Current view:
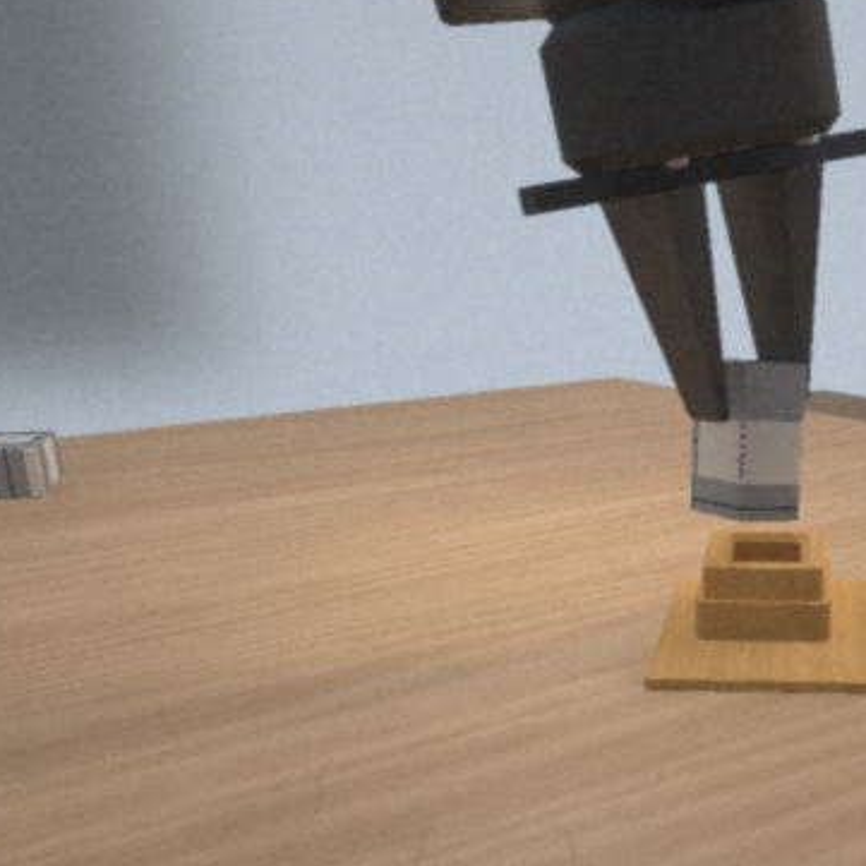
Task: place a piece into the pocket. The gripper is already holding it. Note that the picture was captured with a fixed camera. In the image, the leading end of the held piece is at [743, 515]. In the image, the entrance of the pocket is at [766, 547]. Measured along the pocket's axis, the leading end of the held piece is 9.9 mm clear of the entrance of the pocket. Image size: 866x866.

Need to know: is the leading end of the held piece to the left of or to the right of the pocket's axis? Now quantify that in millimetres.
5.8 mm left

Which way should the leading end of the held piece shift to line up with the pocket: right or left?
Right

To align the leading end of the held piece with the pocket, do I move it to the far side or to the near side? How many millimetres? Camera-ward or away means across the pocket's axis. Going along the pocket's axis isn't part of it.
Can't tell exactly from this view: probably between 4.0 mm to the far side and 14.0 mm to the far side. I'd look again from closer, or from another side.

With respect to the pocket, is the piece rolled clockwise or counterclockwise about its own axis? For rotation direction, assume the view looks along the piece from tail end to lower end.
Counterclockwise

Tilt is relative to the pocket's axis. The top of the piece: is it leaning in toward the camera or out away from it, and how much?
Out away from the camera, 7.3 degrees

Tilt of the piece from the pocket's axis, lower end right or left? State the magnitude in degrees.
2.6° left

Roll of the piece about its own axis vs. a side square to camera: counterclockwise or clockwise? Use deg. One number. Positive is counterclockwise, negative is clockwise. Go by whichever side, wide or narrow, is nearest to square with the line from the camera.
31.2
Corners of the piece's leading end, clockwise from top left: [689, 509], [745, 509], [799, 520], [741, 521]
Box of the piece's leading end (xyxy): [689, 509, 799, 521]
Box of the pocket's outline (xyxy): [727, 533, 802, 562]
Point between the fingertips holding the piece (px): [749, 410]
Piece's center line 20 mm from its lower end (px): [747, 434]
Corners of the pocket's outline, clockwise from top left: [733, 533], [802, 535], [800, 562], [727, 561]
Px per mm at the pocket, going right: 3.8
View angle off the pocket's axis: 75.4°
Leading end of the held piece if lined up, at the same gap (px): [766, 509]
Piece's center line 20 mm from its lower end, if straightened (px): [743, 435]
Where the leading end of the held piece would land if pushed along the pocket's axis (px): [743, 553]
